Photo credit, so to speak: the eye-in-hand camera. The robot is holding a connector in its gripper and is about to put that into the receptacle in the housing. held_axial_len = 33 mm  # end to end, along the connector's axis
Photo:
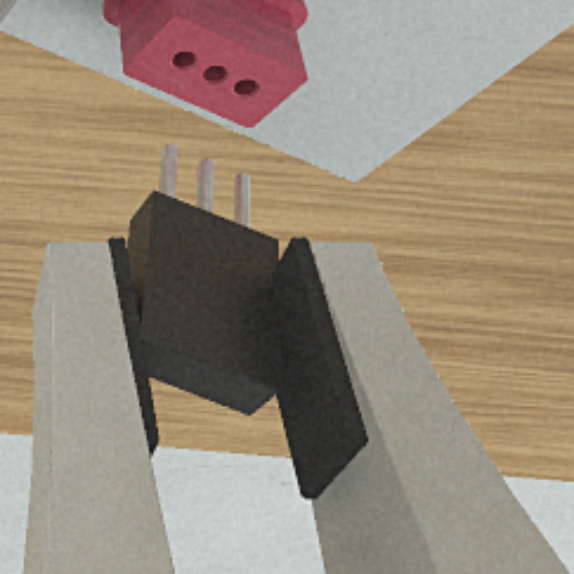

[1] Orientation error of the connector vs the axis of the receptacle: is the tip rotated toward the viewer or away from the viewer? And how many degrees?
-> Away, 7°
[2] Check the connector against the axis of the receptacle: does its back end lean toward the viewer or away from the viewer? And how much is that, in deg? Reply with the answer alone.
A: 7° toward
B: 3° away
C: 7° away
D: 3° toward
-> A
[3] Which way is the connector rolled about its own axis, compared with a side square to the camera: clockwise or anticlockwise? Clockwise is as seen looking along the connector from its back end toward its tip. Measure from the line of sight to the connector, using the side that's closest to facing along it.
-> Clockwise
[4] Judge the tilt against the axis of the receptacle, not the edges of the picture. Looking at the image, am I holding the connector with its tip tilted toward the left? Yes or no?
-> No
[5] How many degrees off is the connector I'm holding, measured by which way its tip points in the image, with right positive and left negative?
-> 7°
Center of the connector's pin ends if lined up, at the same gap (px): [226, 145]
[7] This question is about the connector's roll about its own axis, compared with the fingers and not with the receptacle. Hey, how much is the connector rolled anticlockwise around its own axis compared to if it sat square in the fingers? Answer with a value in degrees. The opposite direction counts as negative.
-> -17
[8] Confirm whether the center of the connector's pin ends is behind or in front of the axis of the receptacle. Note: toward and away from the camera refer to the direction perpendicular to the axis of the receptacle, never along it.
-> Behind
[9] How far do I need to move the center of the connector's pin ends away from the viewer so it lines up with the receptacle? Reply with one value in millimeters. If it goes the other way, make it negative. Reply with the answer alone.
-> -2.9
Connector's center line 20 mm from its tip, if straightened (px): [226, 294]
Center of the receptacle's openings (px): [214, 75]
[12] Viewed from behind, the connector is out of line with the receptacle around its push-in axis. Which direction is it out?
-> Counterclockwise
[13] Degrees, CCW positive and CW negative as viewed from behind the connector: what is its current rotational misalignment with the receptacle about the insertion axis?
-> 9°
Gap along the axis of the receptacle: 12.6 mm
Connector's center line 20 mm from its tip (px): [200, 283]
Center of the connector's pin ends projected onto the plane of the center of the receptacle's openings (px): [195, 94]
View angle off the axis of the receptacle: 45°
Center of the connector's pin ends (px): [206, 164]
